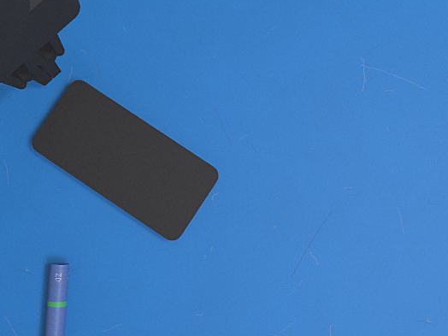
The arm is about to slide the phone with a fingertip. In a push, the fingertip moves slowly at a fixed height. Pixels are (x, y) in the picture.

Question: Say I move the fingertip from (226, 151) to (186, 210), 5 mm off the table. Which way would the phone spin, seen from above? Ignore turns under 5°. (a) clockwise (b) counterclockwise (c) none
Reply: a

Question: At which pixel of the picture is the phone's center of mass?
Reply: (125, 159)

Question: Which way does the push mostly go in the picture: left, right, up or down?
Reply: down
